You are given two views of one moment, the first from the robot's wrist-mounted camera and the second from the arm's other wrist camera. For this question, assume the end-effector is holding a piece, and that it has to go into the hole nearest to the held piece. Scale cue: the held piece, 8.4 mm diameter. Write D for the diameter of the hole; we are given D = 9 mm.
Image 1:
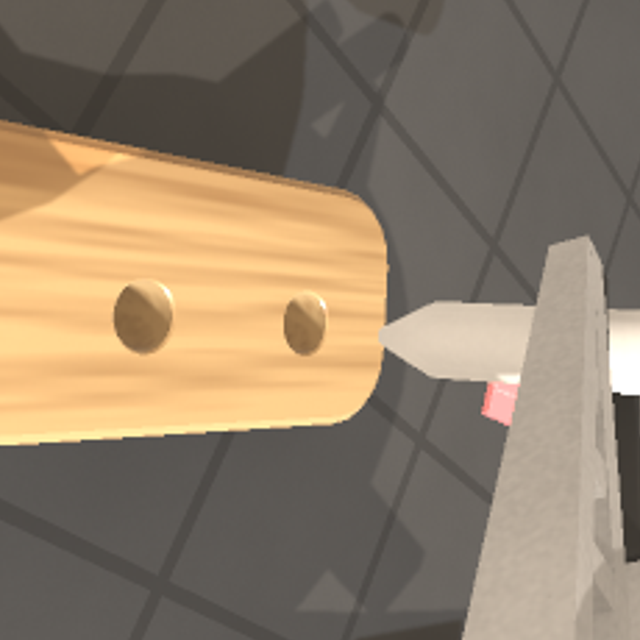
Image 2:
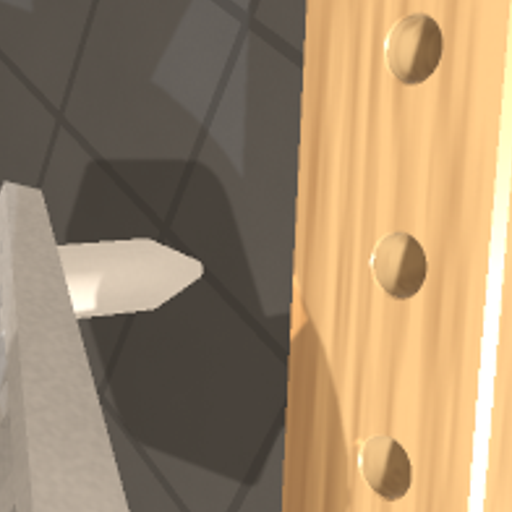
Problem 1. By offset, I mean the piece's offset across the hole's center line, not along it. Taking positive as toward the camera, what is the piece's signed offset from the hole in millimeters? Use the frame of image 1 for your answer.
-2.2 mm
